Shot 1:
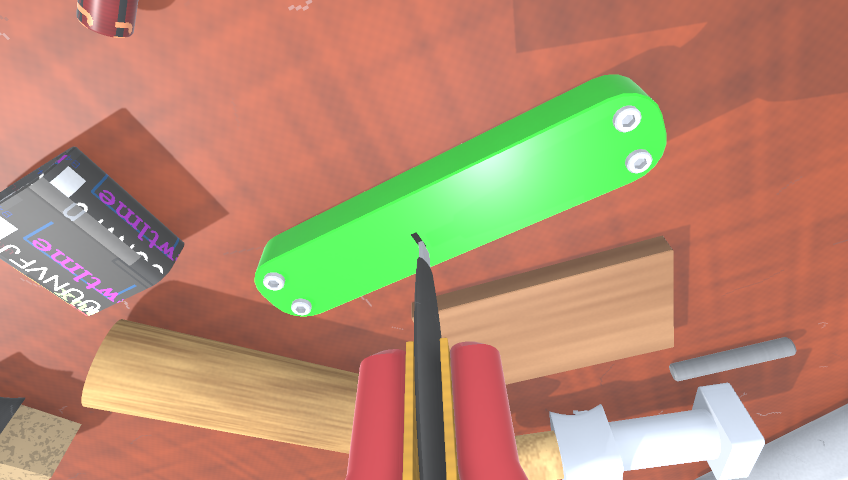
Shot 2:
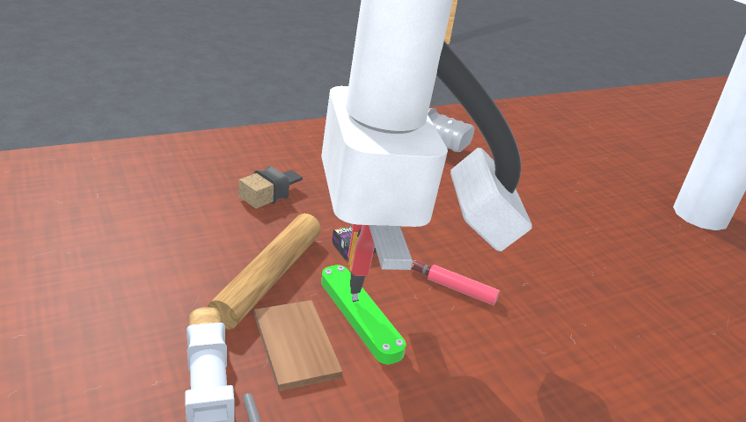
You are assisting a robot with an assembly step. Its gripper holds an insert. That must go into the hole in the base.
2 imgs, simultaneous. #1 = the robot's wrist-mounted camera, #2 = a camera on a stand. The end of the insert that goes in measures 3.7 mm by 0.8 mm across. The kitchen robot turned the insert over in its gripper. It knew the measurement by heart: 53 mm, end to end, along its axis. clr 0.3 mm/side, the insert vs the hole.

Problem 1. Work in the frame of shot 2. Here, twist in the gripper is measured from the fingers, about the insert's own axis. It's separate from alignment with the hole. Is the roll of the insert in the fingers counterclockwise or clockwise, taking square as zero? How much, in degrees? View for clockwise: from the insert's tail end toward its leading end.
counterclockwise, 14°

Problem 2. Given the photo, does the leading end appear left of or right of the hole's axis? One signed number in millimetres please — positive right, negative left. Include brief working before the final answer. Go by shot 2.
Leading end at (354, 300), hole at (355, 300)
Gap along the axis ≈ 1.4 mm
Pushed straight in, it lands at (354, 301)
Its miss has a component of 1.0 px left
Scale that way ≈ 1.63 px/mm
Offset = 1.0 / 1.63 = 0.6 mm
Final answer: -0.6

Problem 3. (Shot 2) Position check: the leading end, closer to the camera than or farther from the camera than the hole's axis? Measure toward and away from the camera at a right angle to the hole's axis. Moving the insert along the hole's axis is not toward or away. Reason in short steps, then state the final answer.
Shot 2: leading end at (354, 300), hole at (355, 300)
Shot 1: leading end at (424, 247), hole at (418, 240)
Let g be the gap along the axis, d the offset away from shot 2's camera, and s the offset to the right in shot 2
s ≈ -0.6 mm
In shot 2 it looks 0.3 mm out along the axis: 0.75 g + 0.66 d = 0.3
In shot 1 it looks 1.0 mm across the axis (right is positive): -0.99 d + 0.12 s = 1.0
Solving: g = 1.4 mm, d = -1.1 mm
Final answer: closer

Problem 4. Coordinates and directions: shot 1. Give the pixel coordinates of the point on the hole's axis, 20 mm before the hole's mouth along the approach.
(421, 319)

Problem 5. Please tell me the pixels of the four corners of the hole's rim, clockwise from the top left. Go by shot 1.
(410, 234), (416, 231), (426, 246), (420, 248)

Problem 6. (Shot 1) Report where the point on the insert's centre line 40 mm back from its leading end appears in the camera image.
(434, 451)

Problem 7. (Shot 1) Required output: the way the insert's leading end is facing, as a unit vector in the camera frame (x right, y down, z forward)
[-0.03, -0.63, 0.77]

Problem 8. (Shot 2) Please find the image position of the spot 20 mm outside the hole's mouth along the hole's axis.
(359, 275)

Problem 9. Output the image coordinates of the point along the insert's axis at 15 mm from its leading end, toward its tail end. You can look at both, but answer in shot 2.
(357, 281)

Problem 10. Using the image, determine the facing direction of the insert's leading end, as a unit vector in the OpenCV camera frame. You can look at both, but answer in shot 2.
[-0.12, 0.83, 0.55]

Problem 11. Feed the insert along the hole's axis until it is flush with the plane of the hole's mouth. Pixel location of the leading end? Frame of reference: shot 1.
(423, 243)

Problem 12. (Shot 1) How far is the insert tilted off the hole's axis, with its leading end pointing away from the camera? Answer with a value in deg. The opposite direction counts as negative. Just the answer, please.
0

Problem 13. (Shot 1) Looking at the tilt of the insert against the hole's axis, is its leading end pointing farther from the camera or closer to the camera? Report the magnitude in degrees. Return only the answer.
0°
